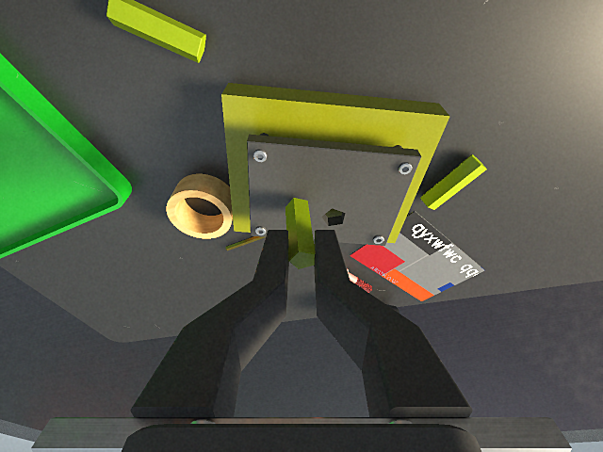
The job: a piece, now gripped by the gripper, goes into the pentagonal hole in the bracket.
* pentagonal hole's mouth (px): [333, 217]
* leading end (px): [297, 206]
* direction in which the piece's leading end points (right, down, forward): [-0.07, -0.68, 0.73]
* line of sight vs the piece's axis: 39°
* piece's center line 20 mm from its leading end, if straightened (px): [296, 236]
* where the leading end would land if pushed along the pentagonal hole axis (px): [297, 202]
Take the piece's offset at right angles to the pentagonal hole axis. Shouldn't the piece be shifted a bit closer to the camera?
No
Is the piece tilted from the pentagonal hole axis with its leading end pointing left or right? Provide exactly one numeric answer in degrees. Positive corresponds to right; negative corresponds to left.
-5
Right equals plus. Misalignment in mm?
-17 mm
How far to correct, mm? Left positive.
-17 mm
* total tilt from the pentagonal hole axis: 5°
